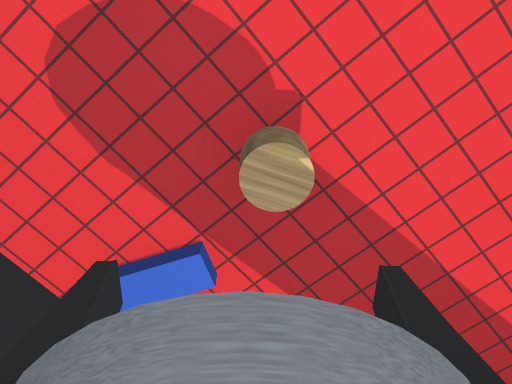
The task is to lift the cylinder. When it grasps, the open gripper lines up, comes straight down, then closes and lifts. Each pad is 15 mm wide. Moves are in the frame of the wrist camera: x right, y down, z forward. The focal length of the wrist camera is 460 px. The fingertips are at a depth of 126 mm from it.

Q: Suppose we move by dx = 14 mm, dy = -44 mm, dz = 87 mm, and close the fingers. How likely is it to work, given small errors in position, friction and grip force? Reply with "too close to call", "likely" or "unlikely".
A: likely

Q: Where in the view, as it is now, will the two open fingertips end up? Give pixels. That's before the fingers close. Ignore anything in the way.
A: (205, 150) and (356, 153)

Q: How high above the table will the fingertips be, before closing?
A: 22 mm
